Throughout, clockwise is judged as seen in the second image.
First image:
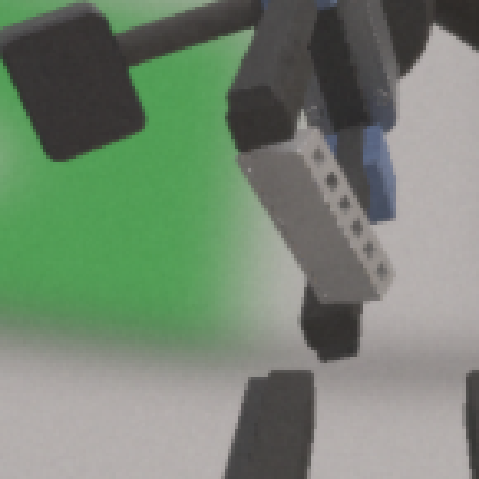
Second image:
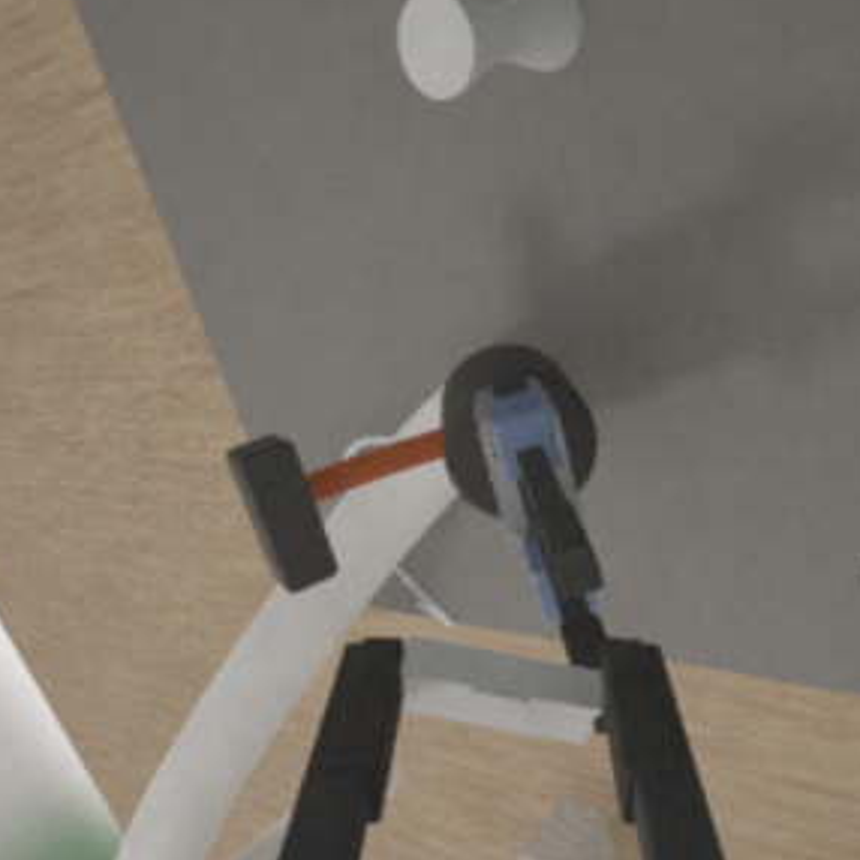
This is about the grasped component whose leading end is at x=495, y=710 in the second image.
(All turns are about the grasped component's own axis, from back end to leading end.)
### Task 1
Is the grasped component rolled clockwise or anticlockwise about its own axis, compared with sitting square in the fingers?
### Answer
clockwise
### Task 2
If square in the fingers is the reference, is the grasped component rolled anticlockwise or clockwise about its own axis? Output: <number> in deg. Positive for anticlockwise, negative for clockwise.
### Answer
-8
